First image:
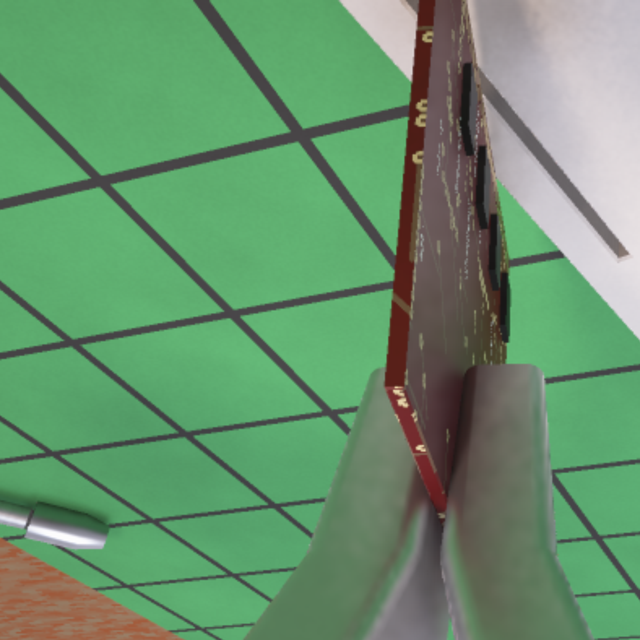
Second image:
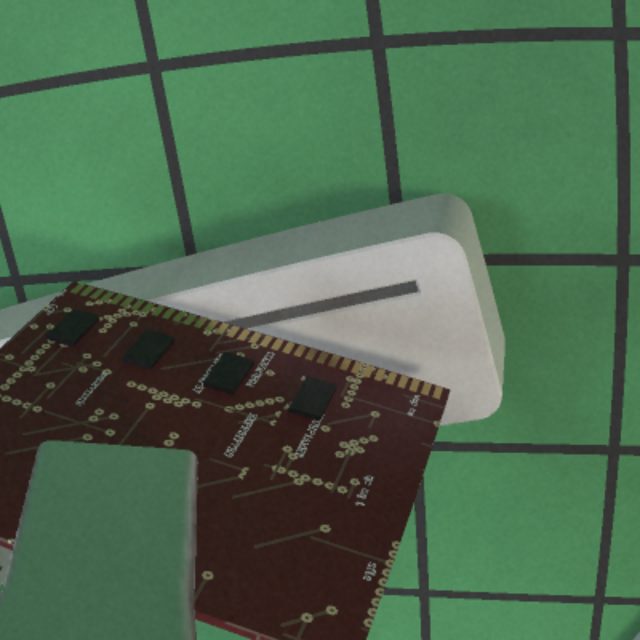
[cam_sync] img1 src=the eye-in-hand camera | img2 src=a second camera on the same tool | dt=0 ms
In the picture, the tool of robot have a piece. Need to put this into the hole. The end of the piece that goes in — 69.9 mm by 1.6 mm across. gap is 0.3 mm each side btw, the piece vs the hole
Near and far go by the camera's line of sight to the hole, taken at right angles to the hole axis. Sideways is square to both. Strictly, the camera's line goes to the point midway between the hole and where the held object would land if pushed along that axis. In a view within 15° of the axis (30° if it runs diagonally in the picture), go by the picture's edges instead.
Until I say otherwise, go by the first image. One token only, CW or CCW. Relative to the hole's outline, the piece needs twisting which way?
CCW
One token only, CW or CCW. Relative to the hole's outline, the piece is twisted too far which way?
CW
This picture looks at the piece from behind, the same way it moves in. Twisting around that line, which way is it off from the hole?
Clockwise.
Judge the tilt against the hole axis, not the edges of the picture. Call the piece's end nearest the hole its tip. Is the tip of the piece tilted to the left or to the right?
The tip is tilted to the left.
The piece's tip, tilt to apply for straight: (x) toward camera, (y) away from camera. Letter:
y
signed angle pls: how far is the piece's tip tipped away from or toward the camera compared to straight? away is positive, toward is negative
-4°
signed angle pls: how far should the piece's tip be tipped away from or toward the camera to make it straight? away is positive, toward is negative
+4°
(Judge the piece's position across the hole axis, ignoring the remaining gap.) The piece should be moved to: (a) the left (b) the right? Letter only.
b
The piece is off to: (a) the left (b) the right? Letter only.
a
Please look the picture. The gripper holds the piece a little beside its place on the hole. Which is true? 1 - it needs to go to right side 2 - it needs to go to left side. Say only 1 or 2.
1
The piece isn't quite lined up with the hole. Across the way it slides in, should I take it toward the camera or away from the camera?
away
